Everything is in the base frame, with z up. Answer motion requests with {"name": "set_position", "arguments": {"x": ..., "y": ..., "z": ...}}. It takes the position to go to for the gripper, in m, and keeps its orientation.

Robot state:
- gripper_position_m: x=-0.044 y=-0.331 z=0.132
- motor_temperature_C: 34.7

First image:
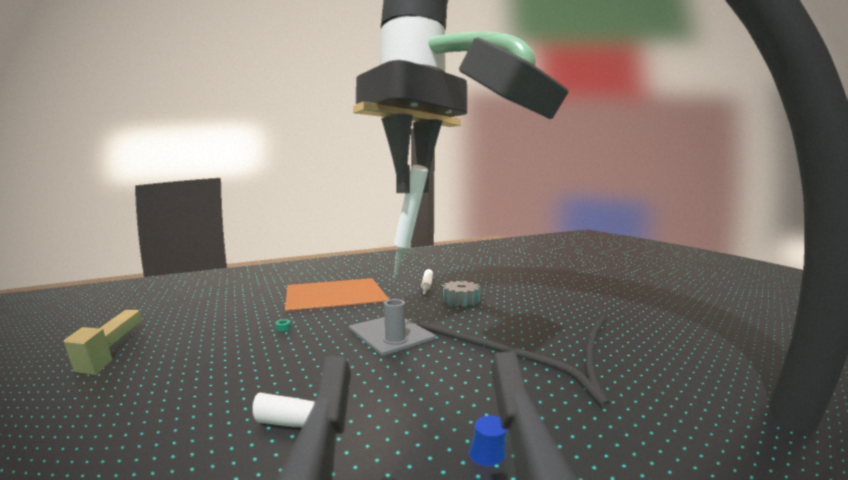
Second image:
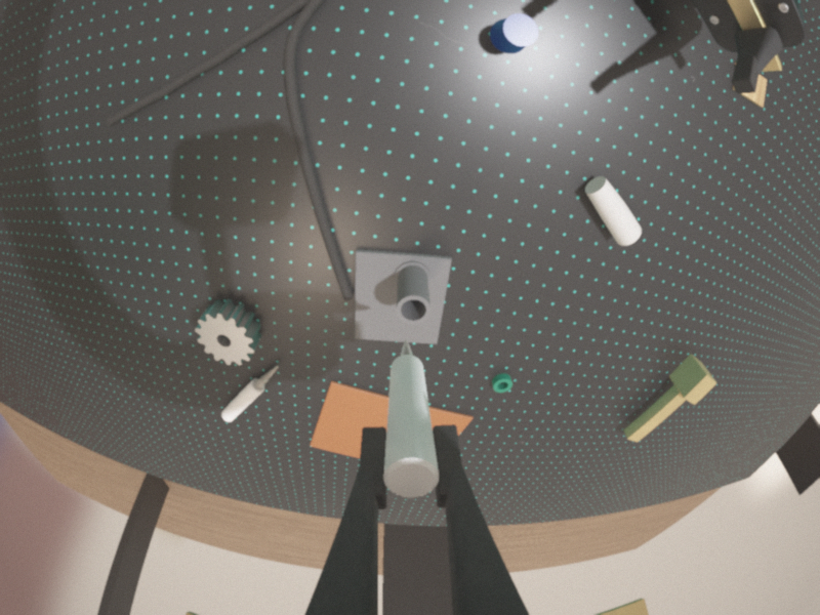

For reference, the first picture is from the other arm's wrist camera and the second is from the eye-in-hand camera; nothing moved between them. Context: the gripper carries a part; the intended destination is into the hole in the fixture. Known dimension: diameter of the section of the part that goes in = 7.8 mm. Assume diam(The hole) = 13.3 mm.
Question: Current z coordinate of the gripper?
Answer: 0.132
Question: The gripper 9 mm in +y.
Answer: {"name": "set_position", "arguments": {"x": -0.044, "y": -0.322, "z": 0.132}}
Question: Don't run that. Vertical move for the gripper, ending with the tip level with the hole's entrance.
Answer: {"name": "set_position", "arguments": {"x": -0.044, "y": -0.331, "z": 0.112}}
